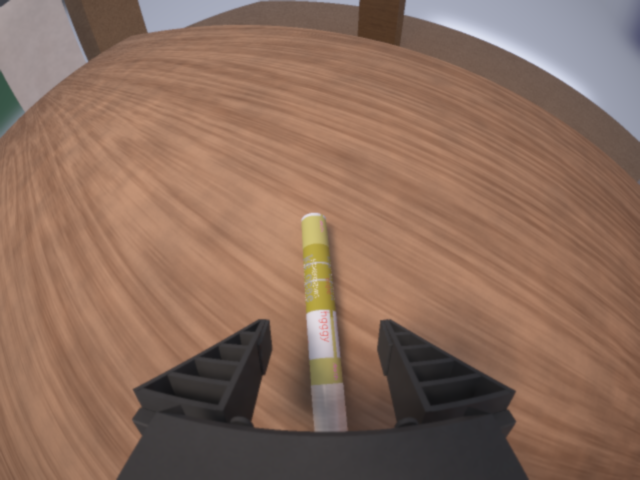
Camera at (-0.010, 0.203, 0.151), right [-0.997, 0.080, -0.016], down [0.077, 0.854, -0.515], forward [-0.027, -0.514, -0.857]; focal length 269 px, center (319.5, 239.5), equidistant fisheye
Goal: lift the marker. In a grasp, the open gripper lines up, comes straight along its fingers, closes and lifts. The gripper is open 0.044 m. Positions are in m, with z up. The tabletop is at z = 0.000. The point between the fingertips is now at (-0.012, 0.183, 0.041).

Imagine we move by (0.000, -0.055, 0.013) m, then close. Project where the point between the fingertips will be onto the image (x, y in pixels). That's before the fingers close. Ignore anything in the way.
(314, 207)

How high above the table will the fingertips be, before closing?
0.054 m

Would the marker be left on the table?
Yes

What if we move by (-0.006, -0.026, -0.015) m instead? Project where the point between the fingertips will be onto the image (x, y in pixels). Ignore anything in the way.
(331, 289)

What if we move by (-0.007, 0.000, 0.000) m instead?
(342, 334)

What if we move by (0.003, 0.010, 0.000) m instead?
(318, 360)

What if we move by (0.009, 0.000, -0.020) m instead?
(306, 344)
